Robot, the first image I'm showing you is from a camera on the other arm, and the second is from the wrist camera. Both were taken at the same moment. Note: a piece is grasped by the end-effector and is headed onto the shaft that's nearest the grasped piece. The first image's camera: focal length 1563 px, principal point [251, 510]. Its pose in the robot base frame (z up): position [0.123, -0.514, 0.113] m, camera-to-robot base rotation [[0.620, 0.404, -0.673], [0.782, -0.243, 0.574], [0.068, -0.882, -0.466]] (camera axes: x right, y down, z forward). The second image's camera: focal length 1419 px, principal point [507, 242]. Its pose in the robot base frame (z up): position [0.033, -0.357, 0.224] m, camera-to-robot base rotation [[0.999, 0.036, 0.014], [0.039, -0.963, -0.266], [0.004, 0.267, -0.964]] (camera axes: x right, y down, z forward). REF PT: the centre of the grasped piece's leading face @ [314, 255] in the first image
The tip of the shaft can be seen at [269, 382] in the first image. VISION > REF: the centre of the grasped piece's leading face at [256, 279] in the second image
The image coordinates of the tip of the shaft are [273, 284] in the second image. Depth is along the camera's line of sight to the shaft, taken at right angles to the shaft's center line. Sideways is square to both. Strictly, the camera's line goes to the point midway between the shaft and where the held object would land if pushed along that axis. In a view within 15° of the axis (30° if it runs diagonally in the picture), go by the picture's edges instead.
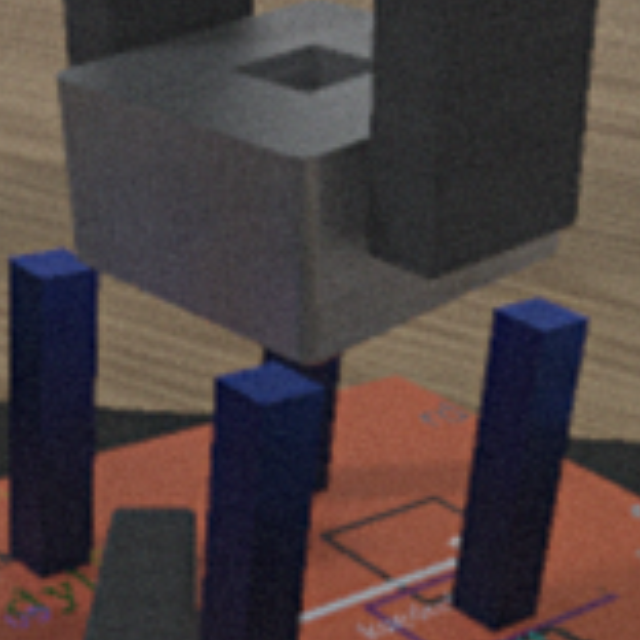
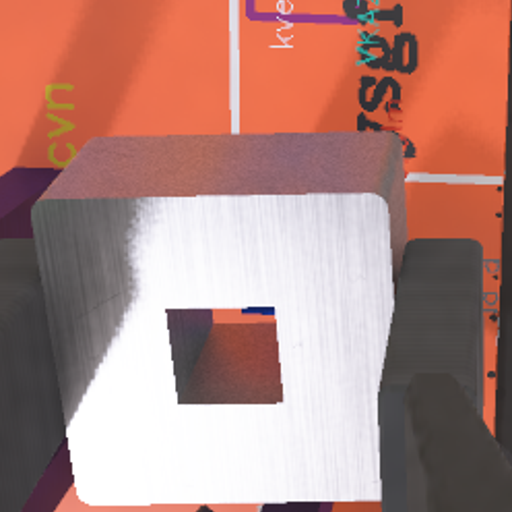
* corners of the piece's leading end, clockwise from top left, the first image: [69, 259], [319, 167], [565, 250], [309, 369]
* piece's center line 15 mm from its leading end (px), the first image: [311, 116]
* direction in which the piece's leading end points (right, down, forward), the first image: [0.04, 0.84, 0.54]
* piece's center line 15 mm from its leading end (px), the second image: [233, 335]
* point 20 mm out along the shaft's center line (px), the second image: [247, 334]
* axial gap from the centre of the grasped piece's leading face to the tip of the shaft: 13.6 mm
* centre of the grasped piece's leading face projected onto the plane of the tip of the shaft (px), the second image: [274, 248]
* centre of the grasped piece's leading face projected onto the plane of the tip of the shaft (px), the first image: [304, 374]
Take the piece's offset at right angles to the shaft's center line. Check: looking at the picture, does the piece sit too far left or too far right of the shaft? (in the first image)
Too far right
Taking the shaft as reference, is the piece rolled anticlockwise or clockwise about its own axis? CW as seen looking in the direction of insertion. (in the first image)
anticlockwise
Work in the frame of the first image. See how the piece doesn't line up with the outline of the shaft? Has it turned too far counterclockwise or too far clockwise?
counterclockwise
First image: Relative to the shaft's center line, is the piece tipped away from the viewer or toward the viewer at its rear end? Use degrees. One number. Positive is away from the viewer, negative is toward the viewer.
-5
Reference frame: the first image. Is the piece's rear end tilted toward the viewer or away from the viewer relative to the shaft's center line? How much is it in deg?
toward, 5°
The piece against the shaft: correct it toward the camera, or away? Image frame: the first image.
toward the camera
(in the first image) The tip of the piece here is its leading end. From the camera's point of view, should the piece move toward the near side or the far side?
Toward the near side.
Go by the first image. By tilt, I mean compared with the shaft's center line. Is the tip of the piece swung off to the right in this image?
Yes.
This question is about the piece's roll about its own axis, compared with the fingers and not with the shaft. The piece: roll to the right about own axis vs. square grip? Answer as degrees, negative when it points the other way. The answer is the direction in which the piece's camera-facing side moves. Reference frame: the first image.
1
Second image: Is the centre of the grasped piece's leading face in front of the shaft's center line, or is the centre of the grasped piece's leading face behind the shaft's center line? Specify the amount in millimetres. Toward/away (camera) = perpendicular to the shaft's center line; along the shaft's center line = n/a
in front, 4.3 mm
